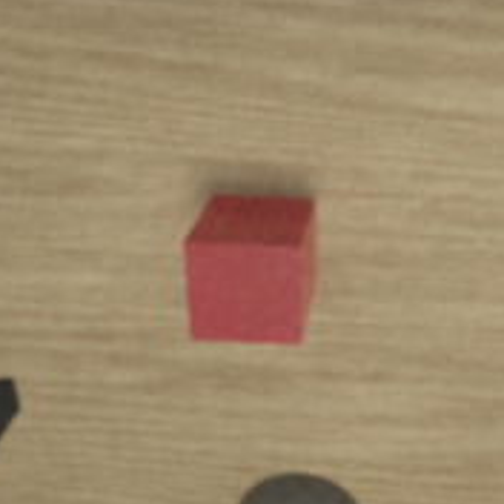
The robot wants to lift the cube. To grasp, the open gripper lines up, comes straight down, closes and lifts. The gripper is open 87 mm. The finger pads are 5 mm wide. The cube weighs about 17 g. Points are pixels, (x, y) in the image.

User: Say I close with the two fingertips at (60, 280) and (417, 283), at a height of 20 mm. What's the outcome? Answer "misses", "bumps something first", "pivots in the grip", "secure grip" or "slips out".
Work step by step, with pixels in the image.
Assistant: Way in: clear.
The fingers overlap it by 7 mm from their tips.
Width at the pads: 26 mm
Once gripped, the pads press on it head-on.
Weight: about 17 g
Center of mass: (255, 266), 1 mm horizontally from the middle of where it's gripped
The pads can hold that.
Answer: secure grip
